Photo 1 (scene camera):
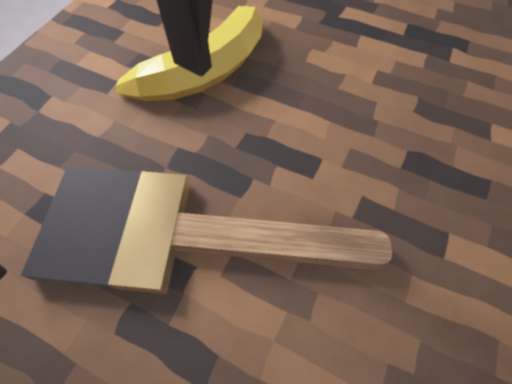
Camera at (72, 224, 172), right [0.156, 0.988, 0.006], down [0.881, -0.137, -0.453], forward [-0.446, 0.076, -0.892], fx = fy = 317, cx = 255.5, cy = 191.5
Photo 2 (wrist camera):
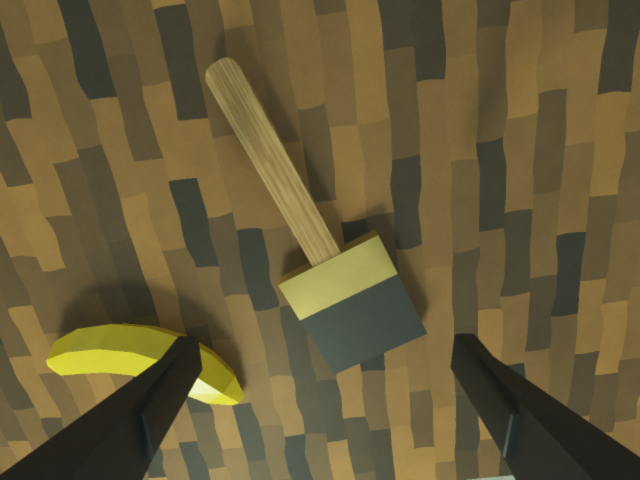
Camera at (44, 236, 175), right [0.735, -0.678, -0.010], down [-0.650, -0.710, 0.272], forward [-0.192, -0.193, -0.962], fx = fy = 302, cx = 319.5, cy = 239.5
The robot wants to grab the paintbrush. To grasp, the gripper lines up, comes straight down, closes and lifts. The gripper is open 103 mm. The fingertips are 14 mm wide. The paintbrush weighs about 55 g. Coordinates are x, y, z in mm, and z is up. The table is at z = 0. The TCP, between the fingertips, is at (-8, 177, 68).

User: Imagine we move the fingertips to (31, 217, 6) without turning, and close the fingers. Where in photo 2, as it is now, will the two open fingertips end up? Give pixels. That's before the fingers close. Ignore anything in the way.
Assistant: (236, 198) and (420, 196)

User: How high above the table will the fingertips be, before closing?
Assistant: 6 mm

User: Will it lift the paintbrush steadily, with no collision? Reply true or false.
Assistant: true
